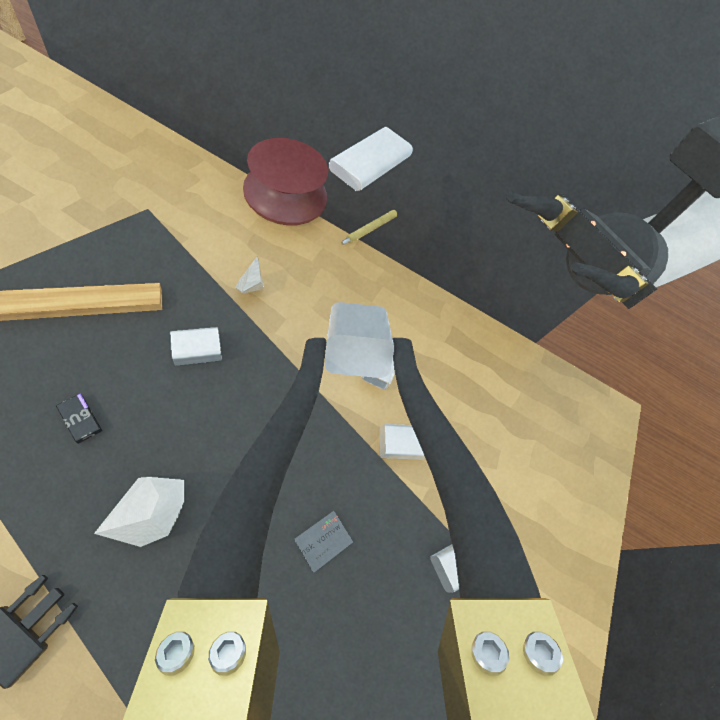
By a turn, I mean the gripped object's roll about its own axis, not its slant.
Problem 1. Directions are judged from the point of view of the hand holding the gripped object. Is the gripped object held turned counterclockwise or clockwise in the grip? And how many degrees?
6.7° clockwise
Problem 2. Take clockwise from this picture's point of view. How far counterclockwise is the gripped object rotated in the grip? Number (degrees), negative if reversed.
-6.7
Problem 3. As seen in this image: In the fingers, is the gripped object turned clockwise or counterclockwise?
Clockwise
